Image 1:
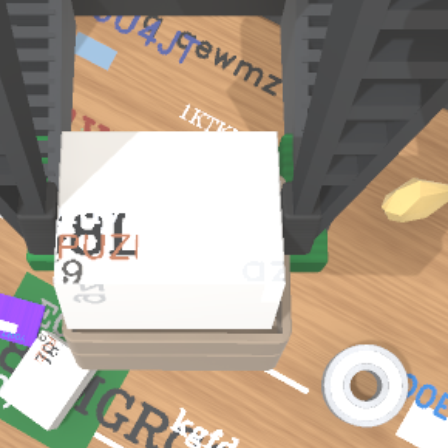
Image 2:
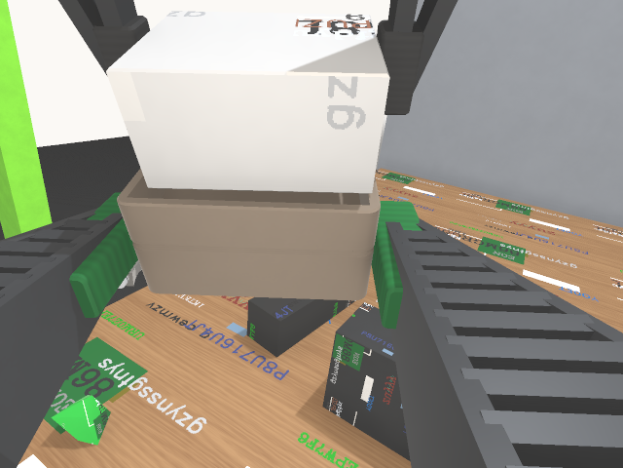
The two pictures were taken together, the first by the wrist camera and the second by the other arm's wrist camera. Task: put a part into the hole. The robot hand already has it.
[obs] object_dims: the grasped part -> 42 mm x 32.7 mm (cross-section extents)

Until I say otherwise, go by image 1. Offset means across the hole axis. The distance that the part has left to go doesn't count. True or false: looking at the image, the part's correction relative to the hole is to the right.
True
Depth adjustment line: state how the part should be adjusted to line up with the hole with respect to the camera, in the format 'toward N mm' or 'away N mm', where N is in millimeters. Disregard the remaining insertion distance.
away 1.6 mm
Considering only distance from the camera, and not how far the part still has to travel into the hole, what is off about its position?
It is too close to the camera
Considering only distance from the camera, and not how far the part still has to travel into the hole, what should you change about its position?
Move it farther from the camera
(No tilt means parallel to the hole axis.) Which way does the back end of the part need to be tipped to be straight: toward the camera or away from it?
The back end needs to be tipped toward the camera.
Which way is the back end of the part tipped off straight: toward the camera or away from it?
The back end is tipped away from the camera.
